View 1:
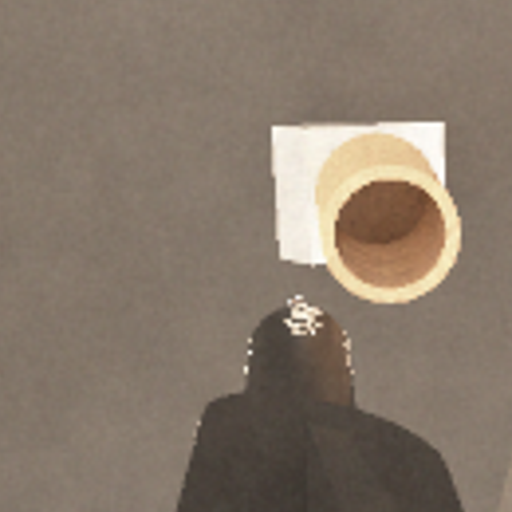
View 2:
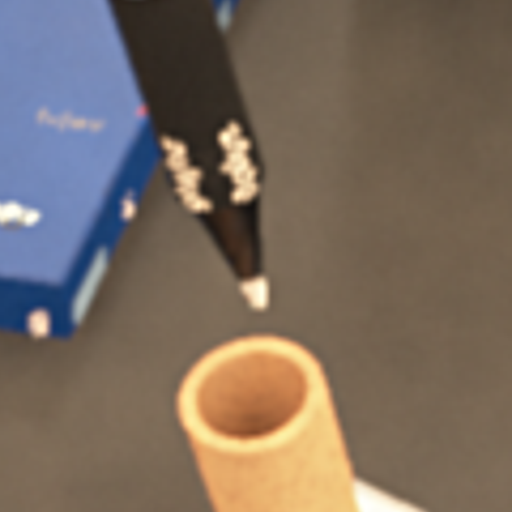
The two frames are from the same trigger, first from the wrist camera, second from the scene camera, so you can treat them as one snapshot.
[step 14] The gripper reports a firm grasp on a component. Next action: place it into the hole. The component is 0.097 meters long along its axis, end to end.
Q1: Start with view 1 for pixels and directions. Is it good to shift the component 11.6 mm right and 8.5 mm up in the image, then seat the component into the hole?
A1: Yes. It's already straight, so go ahead.
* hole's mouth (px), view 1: [390, 234]
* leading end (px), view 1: [297, 301]
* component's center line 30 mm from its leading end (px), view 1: [299, 373]
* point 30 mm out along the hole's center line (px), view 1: [408, 289]
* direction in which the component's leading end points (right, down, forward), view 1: [-0.02, -0.18, 0.98]
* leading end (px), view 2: [259, 303]
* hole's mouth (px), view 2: [251, 395]
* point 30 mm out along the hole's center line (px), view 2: [197, 228]
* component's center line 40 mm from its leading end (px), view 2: [182, 68]
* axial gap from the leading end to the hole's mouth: 0.2 mm
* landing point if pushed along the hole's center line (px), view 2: [259, 304]
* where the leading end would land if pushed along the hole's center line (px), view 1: [297, 301]
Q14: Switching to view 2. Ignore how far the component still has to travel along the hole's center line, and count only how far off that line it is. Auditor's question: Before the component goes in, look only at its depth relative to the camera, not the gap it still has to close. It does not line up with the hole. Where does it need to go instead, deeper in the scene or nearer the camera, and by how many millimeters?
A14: Nearer the camera, 13.7 mm
